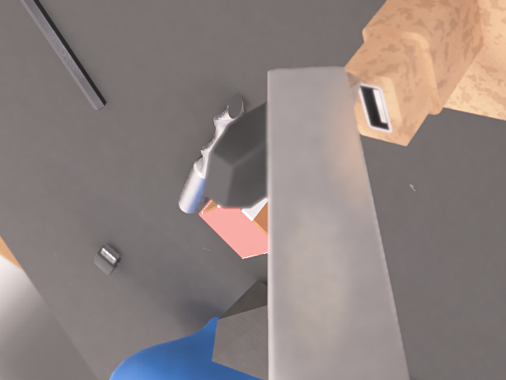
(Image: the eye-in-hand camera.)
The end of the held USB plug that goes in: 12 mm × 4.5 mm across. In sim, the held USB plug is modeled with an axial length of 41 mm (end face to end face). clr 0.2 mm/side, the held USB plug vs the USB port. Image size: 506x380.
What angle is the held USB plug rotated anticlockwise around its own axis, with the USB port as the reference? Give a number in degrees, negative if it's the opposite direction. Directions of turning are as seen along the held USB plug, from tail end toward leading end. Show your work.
Across its leading end, its midline runs from [338, 93] to [355, 102]
Matched to the USB port, that would run from [338, 96] to [356, 100]
So it's rolled about 18° clockwise
=> -18

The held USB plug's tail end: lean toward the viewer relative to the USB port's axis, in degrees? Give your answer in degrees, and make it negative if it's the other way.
16

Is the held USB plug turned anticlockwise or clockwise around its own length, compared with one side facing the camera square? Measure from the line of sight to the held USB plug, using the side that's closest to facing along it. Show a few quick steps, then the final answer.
Across its leading end, its midline runs from [338, 93] to [355, 102]
Square to the camera, that would run from [341, 89] to [353, 106]
So it's rolled about 34° anticlockwise
=> anticlockwise

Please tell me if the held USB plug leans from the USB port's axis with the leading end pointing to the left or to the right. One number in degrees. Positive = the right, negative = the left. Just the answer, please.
12

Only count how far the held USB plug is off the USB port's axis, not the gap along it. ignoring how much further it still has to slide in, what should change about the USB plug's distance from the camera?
make it farther

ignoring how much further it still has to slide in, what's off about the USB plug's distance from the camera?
it's too close
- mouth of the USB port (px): [374, 108]
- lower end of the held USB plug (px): [347, 98]
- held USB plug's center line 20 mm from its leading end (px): [291, 133]
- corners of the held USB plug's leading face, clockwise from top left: [344, 69], [362, 79], [349, 125], [332, 115]
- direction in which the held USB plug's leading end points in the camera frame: [0.64, -0.32, 0.70]
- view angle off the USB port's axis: 53 degrees
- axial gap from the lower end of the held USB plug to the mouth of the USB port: 4.8 mm
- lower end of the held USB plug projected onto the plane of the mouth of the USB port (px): [358, 83]
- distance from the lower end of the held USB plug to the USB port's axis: 6.9 mm
